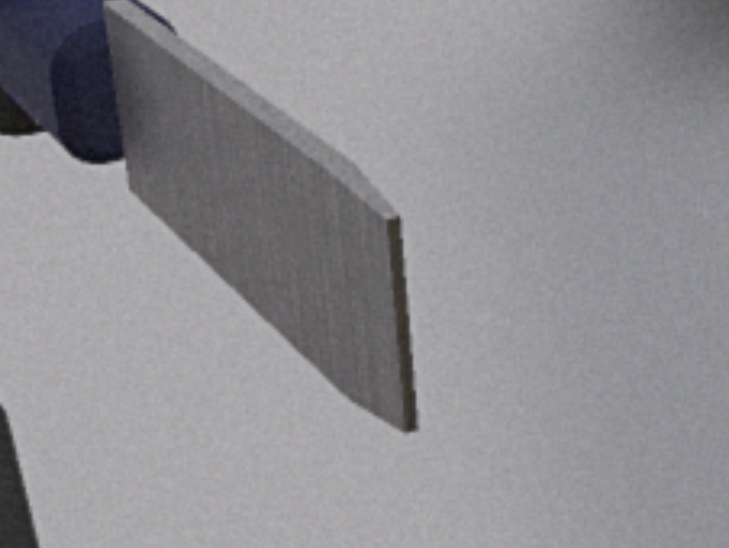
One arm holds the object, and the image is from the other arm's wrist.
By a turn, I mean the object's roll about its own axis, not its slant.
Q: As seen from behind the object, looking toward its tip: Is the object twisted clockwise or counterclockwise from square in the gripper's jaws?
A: counterclockwise
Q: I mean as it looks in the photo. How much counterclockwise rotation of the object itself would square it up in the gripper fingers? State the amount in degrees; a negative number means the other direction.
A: 11
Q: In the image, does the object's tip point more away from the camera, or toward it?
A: toward
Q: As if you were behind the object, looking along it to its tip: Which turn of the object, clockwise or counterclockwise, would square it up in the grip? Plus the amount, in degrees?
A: 11 degrees clockwise
